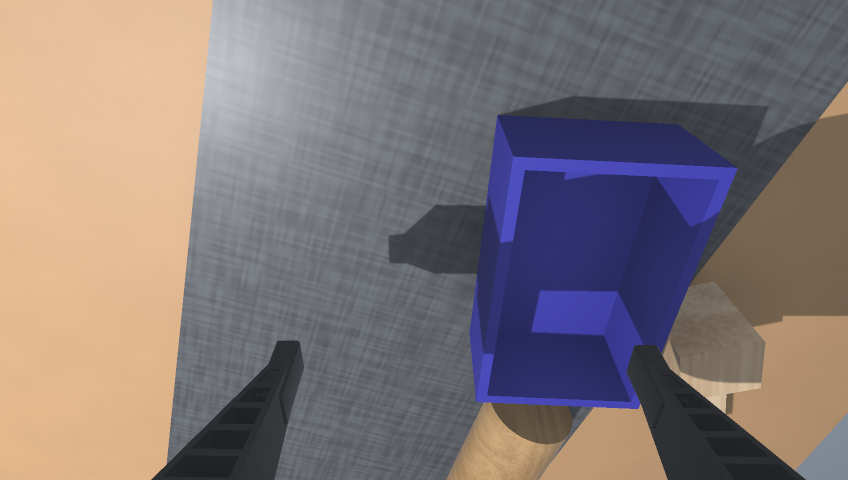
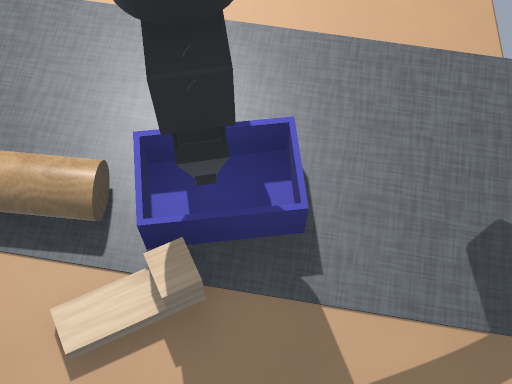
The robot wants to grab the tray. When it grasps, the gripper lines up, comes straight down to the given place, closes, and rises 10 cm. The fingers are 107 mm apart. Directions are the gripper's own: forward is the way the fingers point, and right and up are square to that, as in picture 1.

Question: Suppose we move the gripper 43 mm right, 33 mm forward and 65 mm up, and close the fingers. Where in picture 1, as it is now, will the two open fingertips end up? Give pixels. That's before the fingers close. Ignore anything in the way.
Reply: (437, 131) and (777, 134)

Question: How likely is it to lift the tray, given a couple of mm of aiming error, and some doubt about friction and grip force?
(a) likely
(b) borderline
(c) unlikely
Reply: a
